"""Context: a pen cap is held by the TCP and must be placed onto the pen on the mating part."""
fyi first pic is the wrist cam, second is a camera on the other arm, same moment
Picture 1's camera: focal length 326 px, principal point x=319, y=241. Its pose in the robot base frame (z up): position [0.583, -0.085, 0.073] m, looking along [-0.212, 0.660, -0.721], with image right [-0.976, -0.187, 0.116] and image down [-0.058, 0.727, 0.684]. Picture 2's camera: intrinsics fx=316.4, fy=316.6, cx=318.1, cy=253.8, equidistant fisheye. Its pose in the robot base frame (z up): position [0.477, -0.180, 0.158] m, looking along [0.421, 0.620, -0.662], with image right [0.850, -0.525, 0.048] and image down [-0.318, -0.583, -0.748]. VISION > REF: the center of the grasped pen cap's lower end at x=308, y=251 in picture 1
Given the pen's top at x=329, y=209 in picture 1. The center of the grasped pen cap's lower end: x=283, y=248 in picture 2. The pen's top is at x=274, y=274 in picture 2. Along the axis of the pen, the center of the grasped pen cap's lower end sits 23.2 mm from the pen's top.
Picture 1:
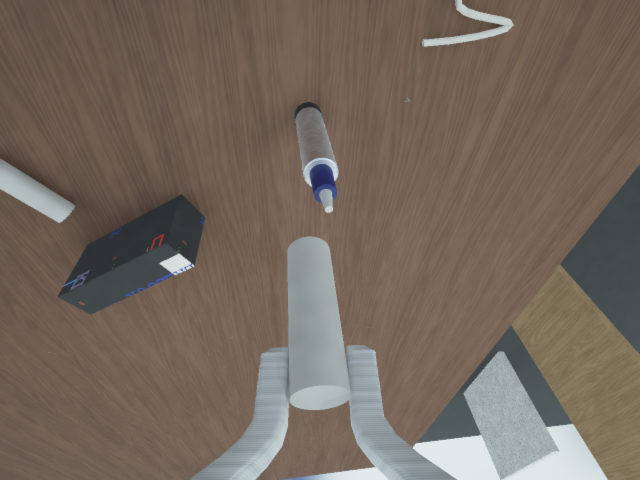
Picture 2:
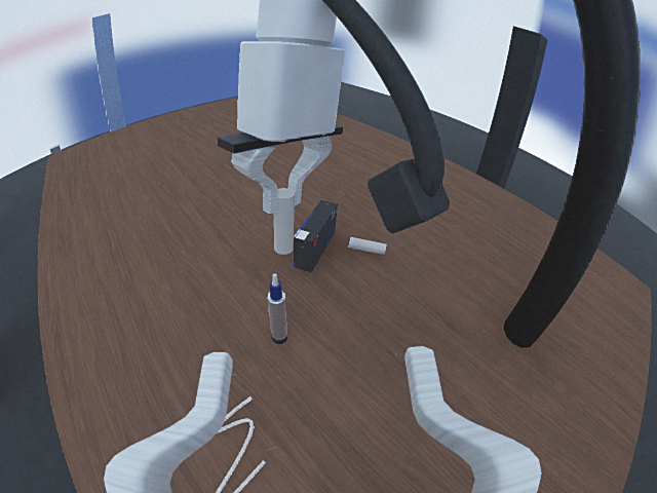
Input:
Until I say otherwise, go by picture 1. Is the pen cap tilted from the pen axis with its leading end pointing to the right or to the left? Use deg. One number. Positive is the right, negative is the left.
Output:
2
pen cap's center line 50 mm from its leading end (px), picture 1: x=320, y=394
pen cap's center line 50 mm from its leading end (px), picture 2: x=284, y=194
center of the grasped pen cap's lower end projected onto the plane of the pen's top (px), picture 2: x=284, y=269
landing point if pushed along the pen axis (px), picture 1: x=303, y=211

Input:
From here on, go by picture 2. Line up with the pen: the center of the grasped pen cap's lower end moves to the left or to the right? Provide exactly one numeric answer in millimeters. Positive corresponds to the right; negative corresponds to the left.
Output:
-8.5

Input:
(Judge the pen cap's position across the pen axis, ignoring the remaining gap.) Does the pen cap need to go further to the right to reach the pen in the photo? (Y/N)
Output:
N
